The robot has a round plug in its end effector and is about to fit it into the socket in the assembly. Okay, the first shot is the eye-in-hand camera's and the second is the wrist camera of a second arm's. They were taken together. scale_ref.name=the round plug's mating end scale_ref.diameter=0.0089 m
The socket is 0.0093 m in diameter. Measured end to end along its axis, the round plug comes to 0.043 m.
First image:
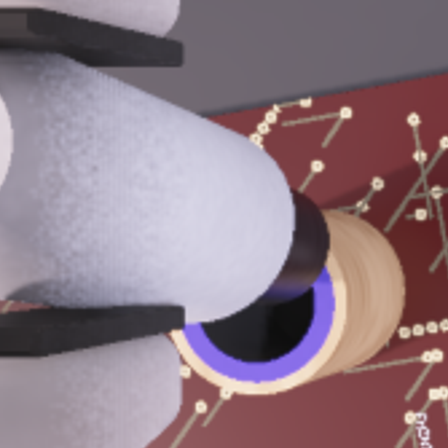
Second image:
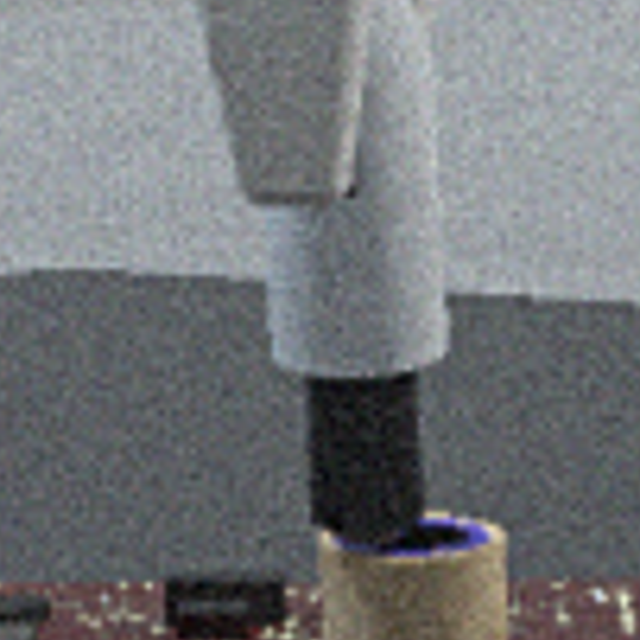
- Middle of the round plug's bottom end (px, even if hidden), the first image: (277, 246)
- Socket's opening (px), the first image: (255, 302)
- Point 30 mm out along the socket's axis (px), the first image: (44, 339)
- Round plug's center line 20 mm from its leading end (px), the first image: (153, 211)
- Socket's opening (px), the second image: (411, 536)
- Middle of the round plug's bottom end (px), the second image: (369, 528)
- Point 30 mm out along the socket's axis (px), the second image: (399, 142)
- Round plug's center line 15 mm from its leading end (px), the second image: (358, 336)
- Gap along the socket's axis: 1.5 mm
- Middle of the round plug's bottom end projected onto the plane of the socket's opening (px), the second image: (370, 549)
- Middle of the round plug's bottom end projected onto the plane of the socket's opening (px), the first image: (285, 245)
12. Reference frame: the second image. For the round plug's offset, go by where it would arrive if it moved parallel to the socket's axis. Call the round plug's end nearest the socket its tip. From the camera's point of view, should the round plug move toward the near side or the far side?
Toward the far side.
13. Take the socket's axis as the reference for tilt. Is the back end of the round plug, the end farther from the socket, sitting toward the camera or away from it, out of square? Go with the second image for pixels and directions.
Toward the camera
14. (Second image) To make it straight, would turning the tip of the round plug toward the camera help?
Yes
